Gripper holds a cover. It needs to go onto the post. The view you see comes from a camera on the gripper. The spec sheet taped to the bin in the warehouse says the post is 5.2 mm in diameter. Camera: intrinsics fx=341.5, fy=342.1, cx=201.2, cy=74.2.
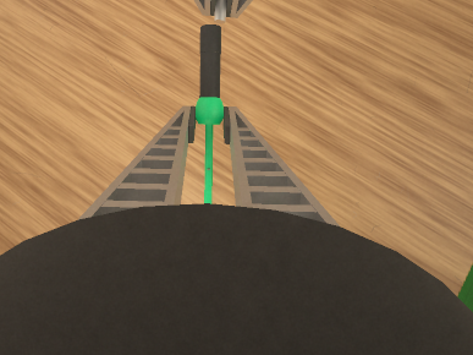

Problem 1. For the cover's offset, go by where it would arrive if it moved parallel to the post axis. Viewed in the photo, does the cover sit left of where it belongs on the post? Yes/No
Yes

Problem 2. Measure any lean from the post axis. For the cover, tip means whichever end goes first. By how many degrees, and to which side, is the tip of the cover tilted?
4.4° to the left
